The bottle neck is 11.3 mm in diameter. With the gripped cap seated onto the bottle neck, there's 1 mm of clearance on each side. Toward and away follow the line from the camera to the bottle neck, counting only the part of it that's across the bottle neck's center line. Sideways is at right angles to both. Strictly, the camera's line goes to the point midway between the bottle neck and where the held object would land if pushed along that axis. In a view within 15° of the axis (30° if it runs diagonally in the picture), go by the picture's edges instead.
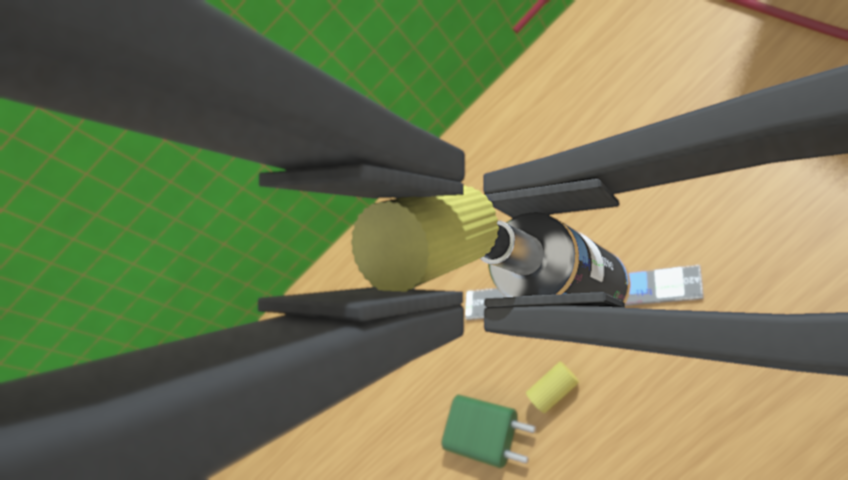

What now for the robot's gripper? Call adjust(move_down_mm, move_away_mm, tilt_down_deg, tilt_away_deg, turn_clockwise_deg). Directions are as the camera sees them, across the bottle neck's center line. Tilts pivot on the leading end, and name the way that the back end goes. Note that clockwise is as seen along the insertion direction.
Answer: adjust(0.9, 1.9, -19, 9, 0)
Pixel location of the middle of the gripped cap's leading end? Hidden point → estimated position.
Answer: (462, 224)
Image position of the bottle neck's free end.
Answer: (493, 241)
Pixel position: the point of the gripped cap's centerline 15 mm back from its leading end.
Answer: (429, 234)
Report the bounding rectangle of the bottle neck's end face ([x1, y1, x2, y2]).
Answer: [474, 220, 514, 263]
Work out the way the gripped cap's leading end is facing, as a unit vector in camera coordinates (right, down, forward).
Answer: [0.51, -0.17, 0.84]
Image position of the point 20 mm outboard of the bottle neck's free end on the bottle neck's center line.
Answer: (455, 225)
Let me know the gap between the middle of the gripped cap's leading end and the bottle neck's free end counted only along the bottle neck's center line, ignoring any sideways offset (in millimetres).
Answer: 20
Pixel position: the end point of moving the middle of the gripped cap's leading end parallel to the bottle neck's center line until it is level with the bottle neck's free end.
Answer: (501, 241)
